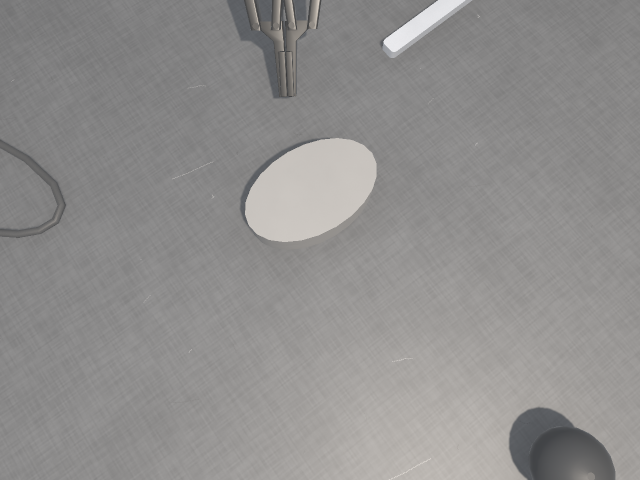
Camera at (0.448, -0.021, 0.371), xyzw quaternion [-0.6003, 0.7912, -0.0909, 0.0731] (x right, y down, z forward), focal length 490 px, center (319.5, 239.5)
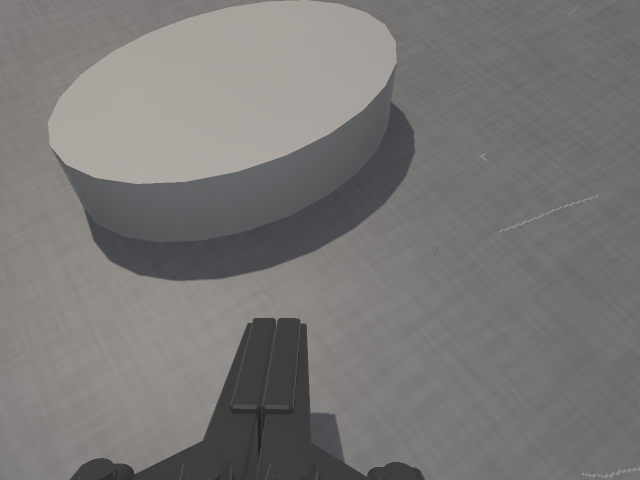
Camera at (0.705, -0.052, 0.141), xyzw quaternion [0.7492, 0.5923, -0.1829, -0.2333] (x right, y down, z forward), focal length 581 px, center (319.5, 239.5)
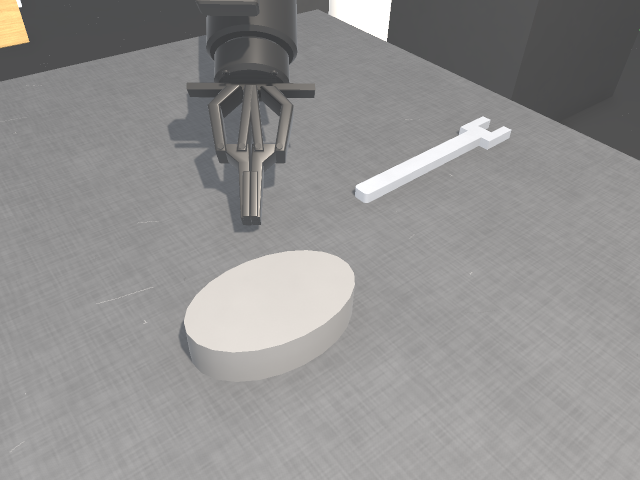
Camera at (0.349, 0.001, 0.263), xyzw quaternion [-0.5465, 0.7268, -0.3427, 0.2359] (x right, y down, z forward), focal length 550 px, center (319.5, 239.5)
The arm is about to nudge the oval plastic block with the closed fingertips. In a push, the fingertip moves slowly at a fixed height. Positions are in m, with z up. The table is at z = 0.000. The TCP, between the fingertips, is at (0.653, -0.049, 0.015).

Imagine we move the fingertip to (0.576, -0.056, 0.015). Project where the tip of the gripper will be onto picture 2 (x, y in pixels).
(204, 135)

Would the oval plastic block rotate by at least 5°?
Yes.

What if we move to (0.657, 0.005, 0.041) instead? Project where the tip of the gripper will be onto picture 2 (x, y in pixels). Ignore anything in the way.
(536, 274)
